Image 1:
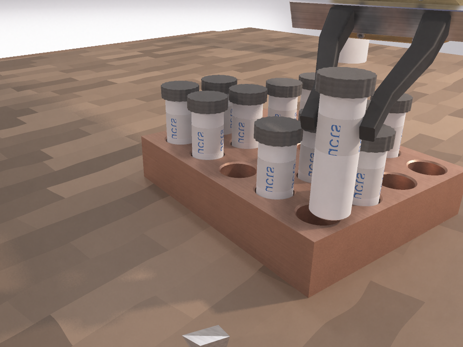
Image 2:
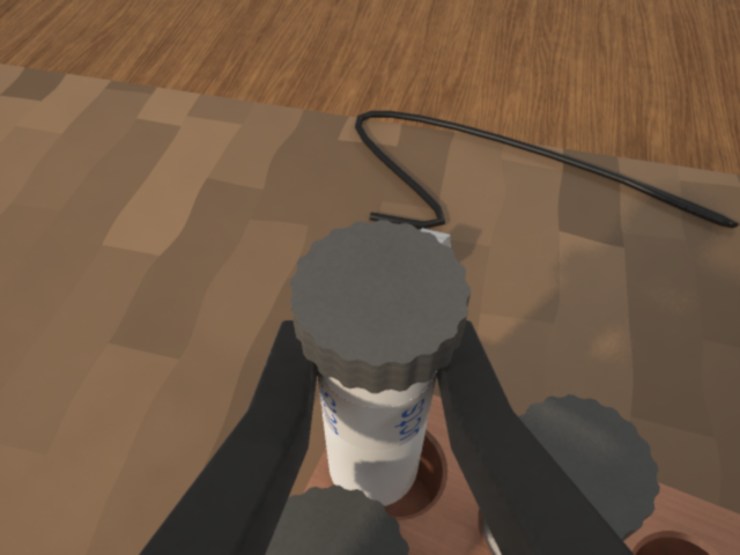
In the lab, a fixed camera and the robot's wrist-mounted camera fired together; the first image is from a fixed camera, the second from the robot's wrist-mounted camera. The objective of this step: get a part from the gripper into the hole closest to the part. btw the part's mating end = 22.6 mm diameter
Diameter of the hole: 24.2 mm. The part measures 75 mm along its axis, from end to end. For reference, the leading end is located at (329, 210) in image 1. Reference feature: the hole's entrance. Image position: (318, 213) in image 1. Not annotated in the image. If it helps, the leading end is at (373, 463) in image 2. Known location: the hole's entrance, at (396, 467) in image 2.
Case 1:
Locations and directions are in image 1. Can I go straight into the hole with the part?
No. Move the part 0.59 cm left and 0.15 cm away from the camera. Then guide it straight in.
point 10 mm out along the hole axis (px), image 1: (320, 197)
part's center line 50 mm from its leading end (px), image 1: (340, 123)
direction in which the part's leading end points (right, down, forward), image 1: [-0.02, 0.91, 0.42]
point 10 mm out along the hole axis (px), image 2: (398, 452)
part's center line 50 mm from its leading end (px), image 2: (376, 366)
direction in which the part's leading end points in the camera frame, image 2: [0.00, 0.62, 0.79]
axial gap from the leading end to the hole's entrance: 0.30 cm
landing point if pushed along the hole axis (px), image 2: (373, 467)
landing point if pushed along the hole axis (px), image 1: (328, 215)
